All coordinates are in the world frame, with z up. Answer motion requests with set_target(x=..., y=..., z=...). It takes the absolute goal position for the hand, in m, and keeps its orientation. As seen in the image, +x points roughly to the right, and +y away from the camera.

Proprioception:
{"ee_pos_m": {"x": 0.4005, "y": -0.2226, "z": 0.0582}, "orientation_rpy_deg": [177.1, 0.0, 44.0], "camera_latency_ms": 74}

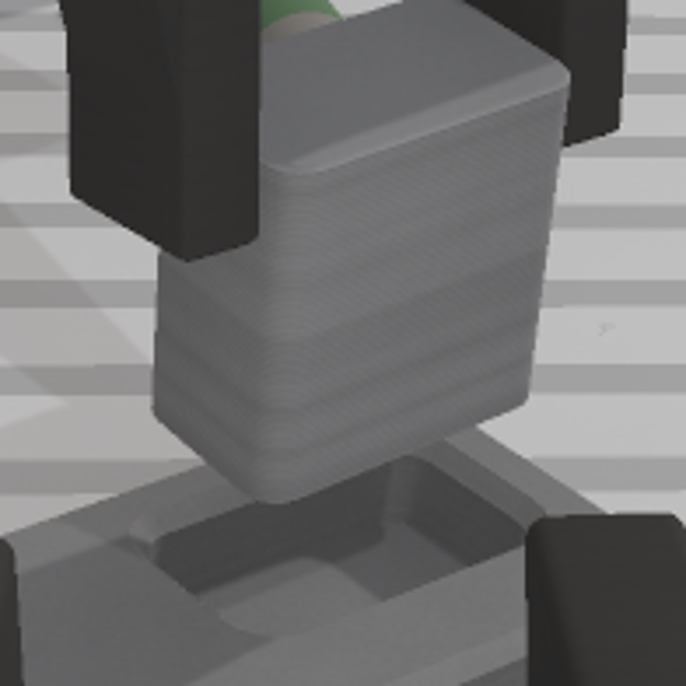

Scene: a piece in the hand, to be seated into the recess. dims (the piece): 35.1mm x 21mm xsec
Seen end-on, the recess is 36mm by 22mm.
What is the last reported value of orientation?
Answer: [177.1, 0.0, 44.0]
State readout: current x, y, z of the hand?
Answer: {"x": 0.4005, "y": -0.2226, "z": 0.0582}
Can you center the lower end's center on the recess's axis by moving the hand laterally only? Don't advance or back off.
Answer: set_target(x=0.4013, y=-0.2235, z=0.0582)
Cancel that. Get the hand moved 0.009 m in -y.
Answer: set_target(x=0.4005, y=-0.2316, z=0.0582)
